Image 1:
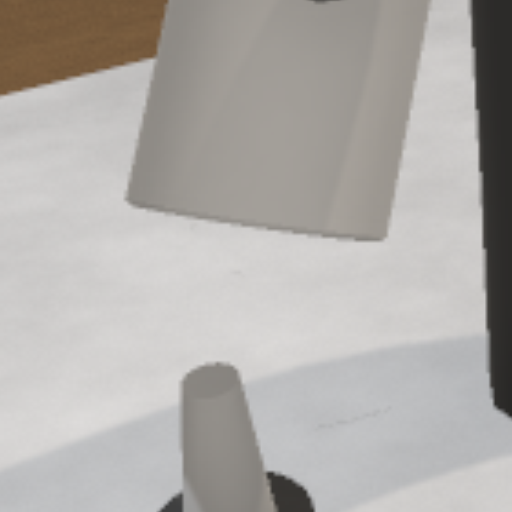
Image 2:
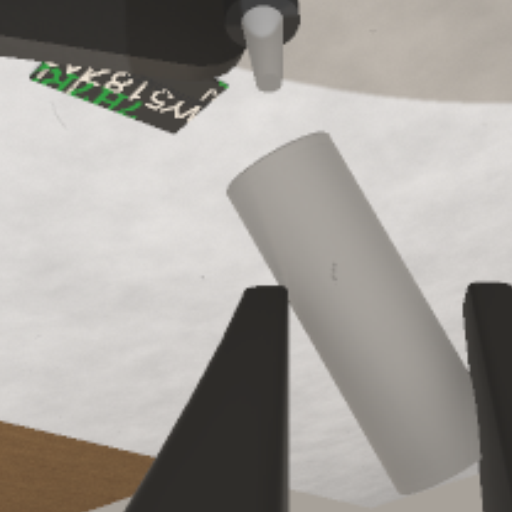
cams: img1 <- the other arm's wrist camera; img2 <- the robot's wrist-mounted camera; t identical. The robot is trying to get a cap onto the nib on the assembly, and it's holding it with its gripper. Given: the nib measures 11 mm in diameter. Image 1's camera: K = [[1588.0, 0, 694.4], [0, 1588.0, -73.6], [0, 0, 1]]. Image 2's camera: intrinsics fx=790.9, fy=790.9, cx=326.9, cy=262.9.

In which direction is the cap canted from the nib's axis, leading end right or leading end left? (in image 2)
Left
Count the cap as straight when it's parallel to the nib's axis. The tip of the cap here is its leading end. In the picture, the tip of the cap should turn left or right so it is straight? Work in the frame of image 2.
right
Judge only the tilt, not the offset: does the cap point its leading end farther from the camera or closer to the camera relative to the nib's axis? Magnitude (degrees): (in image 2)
Closer, 24.5°
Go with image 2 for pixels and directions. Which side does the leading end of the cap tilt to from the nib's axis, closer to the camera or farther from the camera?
Closer
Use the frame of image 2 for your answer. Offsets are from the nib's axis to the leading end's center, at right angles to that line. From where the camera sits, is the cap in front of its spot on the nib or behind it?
behind
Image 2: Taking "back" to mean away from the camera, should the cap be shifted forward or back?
forward
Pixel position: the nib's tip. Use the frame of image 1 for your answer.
[210, 380]
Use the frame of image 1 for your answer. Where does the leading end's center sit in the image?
[257, 223]
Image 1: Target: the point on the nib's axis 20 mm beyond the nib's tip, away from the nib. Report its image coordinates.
[167, 74]
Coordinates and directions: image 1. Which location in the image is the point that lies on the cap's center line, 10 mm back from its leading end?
[292, 50]
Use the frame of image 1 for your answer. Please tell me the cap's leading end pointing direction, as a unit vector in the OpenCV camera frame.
[-0.15, 0.97, -0.18]
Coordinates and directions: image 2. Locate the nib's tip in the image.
[269, 83]
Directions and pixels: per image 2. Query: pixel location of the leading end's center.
[277, 163]
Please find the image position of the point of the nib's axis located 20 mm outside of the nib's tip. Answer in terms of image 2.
[283, 215]
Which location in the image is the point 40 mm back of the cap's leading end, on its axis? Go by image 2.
[442, 447]
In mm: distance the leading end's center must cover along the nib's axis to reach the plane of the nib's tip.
9.7 mm
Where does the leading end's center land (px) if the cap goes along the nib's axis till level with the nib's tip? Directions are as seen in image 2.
[270, 103]
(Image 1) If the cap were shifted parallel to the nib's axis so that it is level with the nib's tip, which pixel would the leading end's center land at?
[274, 362]
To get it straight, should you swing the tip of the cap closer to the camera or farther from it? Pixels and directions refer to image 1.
farther
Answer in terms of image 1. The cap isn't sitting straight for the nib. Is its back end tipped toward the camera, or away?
Away
